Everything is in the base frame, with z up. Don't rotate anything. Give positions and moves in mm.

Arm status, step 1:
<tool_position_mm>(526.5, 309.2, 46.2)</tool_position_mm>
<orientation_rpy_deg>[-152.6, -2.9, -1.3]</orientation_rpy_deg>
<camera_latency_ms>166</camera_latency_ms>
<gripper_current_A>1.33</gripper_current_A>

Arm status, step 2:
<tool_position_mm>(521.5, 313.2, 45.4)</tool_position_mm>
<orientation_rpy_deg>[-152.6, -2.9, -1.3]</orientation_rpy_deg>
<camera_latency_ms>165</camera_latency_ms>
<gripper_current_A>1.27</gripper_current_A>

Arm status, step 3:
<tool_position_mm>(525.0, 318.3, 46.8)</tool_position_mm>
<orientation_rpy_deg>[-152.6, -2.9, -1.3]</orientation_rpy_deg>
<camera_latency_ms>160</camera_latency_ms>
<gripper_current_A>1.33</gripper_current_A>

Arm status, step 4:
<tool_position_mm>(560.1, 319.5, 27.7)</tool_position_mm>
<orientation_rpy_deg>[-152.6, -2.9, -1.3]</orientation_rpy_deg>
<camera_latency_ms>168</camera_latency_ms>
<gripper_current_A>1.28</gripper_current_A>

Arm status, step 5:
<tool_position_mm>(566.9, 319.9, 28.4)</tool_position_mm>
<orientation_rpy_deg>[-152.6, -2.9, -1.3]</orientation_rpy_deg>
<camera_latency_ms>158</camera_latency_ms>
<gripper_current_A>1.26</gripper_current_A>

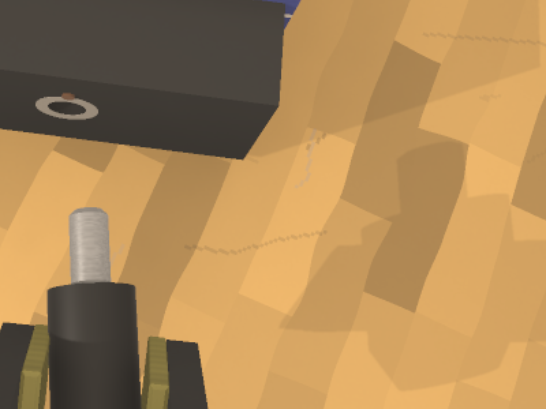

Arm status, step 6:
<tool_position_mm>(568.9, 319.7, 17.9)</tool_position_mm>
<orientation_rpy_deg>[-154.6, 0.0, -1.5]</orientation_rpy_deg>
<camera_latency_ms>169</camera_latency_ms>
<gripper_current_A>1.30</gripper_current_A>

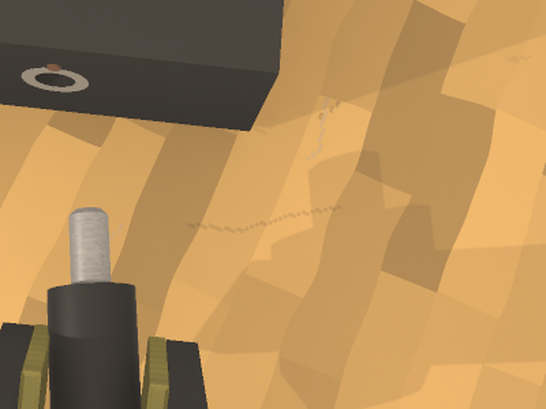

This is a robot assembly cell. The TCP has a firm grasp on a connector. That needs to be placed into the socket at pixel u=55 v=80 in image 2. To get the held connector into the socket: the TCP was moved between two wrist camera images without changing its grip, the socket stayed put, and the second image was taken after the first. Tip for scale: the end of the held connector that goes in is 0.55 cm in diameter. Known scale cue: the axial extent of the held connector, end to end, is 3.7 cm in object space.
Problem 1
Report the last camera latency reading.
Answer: 169 ms

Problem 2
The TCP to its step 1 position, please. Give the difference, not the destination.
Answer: (-42.4, -10.5, 28.3)

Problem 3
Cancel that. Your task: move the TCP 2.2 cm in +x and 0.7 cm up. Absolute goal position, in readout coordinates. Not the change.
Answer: (590.9, 319.7, 24.9)
